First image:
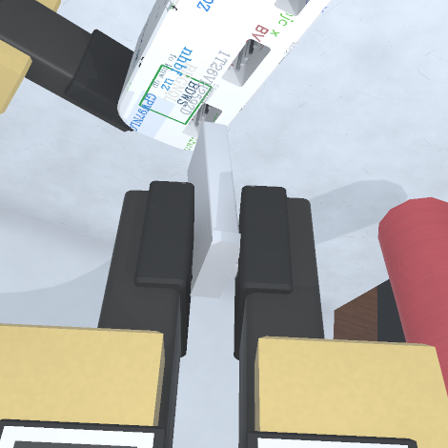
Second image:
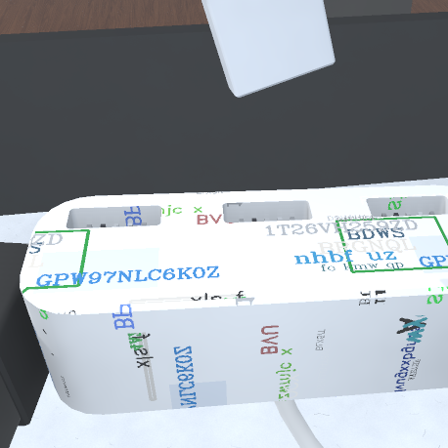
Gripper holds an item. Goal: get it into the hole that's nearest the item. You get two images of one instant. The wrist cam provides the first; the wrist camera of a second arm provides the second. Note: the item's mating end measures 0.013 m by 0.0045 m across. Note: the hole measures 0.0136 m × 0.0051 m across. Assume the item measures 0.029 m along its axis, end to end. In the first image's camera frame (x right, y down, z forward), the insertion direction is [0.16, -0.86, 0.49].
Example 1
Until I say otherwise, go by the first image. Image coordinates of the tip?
x=206, y=148
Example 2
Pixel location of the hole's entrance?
x=245, y=64
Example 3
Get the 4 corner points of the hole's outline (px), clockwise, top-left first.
x=249, y=37, x=271, y=48, x=241, y=87, x=220, y=78
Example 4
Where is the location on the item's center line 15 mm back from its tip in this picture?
x=210, y=207
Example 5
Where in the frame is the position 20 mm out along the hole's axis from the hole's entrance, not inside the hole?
x=231, y=140
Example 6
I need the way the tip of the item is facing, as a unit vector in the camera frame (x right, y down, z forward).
[-0.07, -0.75, 0.66]
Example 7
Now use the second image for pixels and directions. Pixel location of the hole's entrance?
x=267, y=211
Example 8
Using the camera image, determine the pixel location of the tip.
x=282, y=76
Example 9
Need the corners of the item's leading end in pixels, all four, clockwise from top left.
x=228, y=89, x=324, y=55, x=336, y=63, x=236, y=99
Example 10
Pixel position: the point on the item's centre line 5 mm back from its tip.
x=271, y=35
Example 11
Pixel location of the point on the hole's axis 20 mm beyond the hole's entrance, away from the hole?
x=270, y=88
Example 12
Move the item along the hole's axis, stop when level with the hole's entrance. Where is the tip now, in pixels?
x=276, y=228
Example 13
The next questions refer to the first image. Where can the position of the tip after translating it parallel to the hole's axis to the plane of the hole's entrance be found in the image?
x=225, y=58
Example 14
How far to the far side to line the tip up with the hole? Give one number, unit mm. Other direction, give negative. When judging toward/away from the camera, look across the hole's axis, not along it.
0.5
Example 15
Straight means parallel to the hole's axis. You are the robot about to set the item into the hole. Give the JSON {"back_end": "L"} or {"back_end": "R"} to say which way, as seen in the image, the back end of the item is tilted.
{"back_end": "R"}
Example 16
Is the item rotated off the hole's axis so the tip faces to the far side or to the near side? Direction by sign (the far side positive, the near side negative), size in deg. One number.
13
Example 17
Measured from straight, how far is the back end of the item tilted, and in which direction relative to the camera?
13°, toward the camera
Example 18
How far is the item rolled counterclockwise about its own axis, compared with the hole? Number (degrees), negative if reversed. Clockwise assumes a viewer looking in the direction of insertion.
10
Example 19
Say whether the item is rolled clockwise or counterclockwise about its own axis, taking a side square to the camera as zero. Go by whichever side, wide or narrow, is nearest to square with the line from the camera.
Clockwise
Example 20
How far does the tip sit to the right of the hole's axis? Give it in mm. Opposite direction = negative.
-4.4
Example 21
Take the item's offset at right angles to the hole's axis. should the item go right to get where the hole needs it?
yes
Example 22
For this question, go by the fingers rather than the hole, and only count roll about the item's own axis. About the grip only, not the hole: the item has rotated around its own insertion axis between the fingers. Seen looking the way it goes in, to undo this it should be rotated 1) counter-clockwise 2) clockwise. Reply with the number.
1
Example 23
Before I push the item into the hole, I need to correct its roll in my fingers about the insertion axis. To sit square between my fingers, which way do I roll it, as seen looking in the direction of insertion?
Counterclockwise
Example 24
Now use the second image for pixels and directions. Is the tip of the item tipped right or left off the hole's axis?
Right
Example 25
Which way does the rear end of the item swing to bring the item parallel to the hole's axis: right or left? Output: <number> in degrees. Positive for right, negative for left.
17
